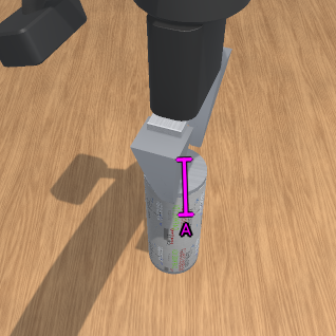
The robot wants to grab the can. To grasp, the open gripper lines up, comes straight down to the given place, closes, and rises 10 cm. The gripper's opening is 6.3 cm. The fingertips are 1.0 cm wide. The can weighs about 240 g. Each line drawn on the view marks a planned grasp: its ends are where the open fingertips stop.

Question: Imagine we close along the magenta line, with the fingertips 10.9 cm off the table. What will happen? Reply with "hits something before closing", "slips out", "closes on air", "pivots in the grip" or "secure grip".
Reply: secure grip
